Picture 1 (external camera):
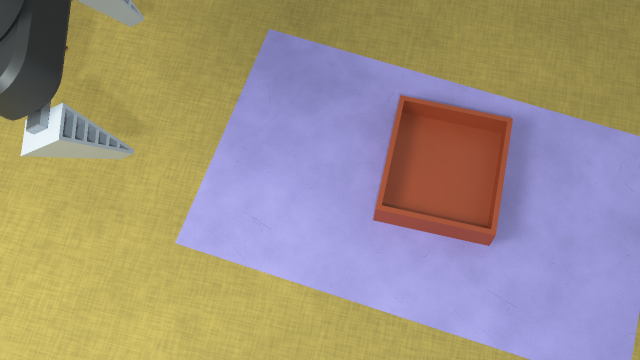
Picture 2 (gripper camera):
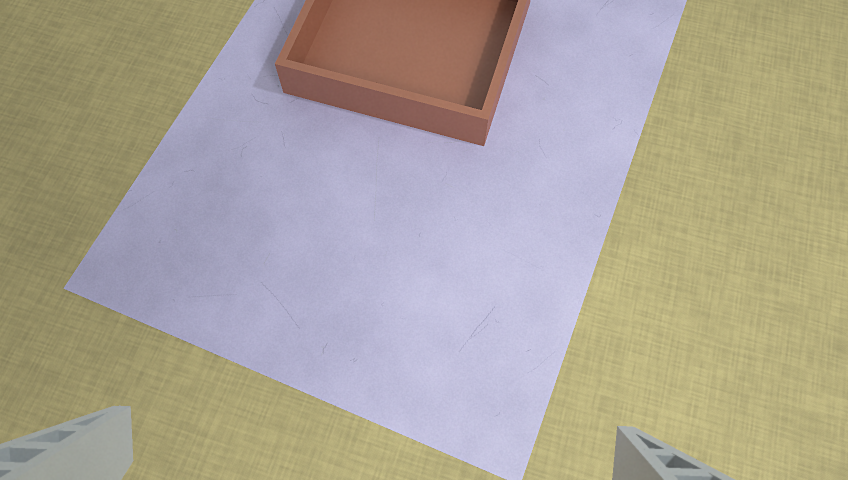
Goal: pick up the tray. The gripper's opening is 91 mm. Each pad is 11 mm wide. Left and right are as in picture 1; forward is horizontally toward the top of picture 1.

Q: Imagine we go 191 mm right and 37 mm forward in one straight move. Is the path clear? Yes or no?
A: Yes
